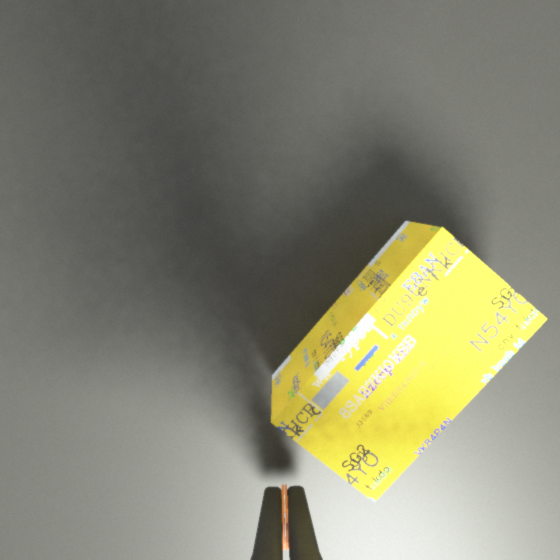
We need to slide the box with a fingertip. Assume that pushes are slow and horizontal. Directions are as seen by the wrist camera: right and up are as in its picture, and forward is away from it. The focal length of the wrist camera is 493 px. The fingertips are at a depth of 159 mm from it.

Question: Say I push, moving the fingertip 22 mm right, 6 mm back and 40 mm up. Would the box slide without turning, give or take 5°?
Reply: Yes

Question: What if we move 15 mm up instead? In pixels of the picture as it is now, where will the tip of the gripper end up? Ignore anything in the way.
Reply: (285, 449)

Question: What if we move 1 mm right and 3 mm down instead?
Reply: (288, 505)
